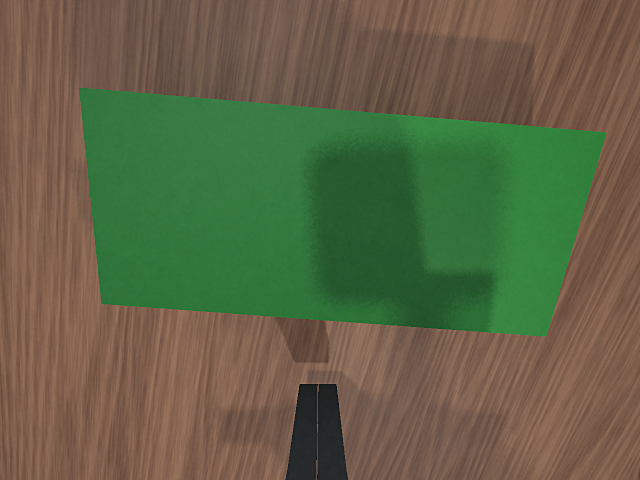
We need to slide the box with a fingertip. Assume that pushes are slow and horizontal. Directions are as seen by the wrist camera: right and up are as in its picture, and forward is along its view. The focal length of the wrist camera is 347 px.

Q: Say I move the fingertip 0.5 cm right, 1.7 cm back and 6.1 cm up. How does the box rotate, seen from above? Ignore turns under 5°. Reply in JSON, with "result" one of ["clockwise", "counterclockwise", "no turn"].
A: {"result": "no turn"}

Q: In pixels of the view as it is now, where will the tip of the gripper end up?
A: (332, 217)

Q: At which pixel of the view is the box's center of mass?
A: (333, 212)

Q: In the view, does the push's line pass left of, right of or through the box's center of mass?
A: Through it

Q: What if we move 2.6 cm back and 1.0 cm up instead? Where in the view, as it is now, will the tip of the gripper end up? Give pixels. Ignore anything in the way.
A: (317, 397)
